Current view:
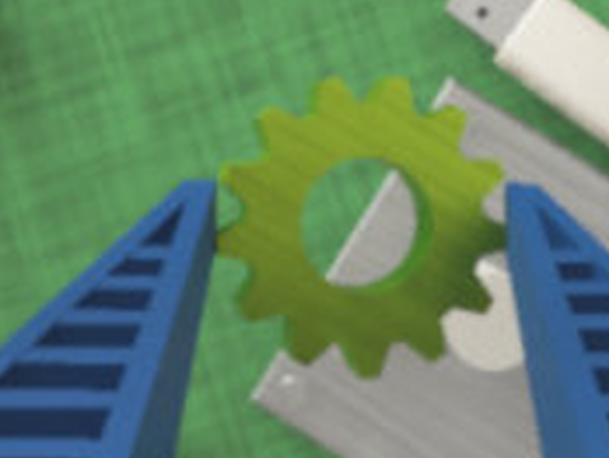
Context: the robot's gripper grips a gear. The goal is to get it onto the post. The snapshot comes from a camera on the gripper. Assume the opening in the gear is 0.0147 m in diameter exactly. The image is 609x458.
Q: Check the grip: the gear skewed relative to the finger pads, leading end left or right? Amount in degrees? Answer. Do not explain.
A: 9.7° left

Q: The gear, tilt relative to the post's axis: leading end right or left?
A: left

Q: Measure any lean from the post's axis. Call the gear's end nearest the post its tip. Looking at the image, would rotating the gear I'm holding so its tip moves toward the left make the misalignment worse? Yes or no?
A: Yes

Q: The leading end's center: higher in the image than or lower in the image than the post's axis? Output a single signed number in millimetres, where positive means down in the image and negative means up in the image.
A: -15.0

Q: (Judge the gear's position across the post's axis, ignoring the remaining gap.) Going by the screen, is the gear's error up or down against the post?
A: The error is up on the screen.

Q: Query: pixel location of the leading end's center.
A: (353,220)

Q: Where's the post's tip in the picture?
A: (492,321)

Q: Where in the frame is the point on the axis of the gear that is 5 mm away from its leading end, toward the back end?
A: (360,222)

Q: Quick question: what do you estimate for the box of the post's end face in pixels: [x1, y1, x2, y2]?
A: [445, 273, 539, 370]

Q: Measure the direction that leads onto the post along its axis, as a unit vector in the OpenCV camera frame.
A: [0.01, 0.16, 0.99]

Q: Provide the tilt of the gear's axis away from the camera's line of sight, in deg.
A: 9.8

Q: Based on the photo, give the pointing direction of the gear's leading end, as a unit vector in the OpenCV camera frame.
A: [-0.16, 0.13, 0.98]

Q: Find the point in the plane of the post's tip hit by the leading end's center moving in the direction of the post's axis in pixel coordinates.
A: (355,214)
